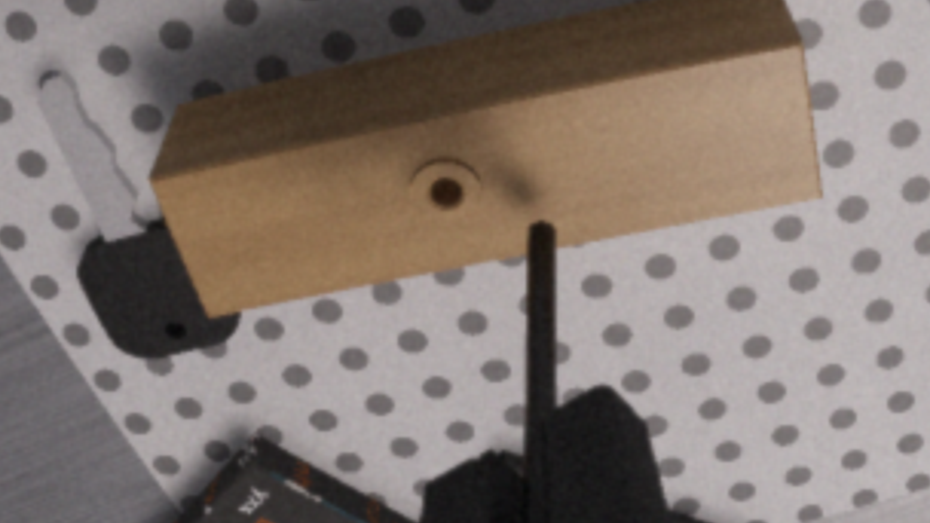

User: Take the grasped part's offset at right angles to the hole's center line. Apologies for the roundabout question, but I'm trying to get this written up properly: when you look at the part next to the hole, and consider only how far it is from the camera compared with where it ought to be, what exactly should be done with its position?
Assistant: Move it closer to the camera
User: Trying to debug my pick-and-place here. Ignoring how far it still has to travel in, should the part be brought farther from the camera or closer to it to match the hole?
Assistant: Closer
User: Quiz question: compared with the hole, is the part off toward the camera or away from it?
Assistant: Away from it
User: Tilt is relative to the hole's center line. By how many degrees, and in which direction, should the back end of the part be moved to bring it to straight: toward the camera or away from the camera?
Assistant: 6°, toward the camera
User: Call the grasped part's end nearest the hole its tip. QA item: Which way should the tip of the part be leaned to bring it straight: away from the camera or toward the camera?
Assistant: The tip should be leaned 6° away from the camera.
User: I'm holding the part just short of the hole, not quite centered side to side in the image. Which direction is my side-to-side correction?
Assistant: Leftward.
